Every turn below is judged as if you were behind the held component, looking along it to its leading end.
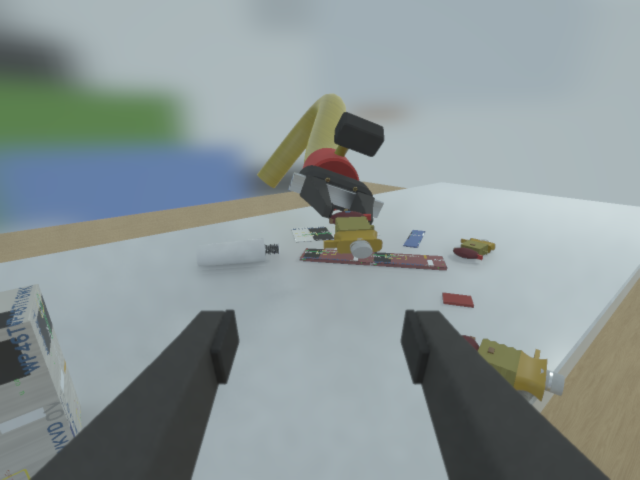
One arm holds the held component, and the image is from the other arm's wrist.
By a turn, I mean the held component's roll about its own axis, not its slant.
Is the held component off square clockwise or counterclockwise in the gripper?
Clockwise
